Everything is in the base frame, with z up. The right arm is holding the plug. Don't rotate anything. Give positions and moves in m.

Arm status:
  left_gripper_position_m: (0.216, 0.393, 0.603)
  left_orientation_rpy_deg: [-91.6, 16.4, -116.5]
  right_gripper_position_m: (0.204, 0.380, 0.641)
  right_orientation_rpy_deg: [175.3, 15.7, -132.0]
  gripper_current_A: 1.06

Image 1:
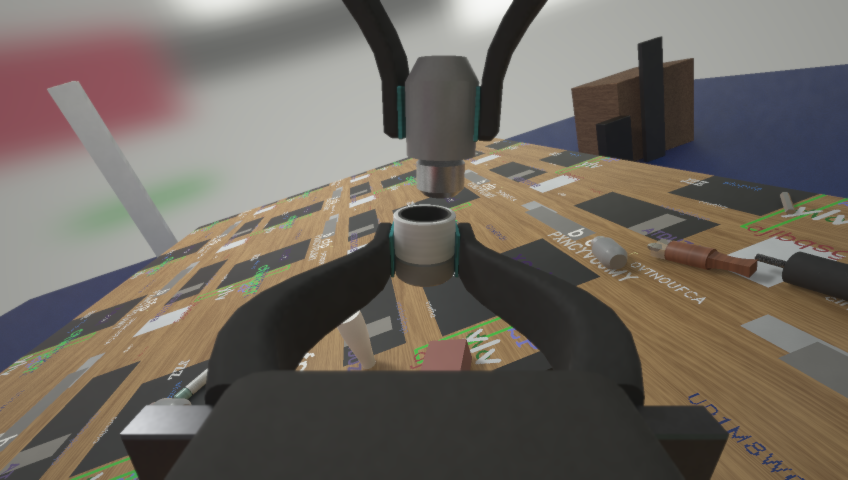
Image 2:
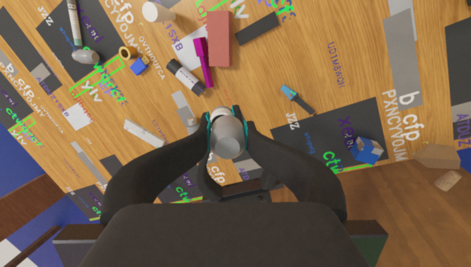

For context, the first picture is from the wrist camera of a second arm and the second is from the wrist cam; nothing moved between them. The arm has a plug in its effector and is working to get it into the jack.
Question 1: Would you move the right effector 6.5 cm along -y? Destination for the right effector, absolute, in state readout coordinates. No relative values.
(0.204, 0.315, 0.641)
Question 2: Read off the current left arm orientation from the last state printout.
[-91.6, 16.4, -116.5]
